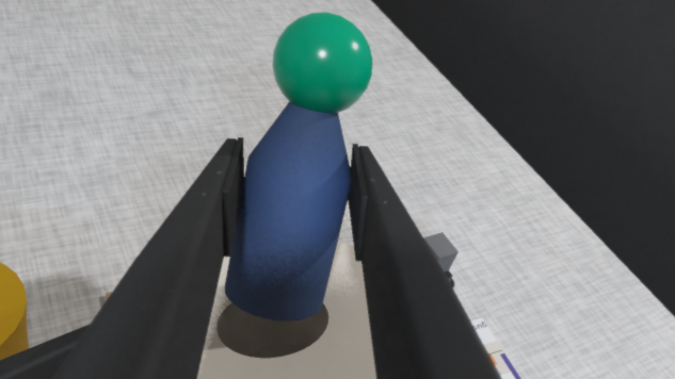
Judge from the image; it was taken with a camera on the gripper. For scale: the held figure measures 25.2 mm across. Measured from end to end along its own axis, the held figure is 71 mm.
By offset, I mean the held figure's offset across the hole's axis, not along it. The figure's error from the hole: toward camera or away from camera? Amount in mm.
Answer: Away from camera, 5.1 mm.

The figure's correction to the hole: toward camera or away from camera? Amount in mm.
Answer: Toward camera, 5.1 mm.

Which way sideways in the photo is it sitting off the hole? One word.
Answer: right

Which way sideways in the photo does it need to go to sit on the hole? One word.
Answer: left

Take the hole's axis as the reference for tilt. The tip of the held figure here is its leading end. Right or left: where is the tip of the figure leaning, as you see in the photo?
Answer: left

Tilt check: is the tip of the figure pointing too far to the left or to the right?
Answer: left

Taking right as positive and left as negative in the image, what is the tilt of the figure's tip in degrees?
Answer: -15°

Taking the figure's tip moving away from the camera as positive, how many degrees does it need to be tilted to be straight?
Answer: 7°

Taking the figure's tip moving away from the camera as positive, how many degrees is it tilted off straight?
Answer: -7°

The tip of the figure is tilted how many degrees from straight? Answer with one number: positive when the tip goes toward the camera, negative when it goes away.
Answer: +7°
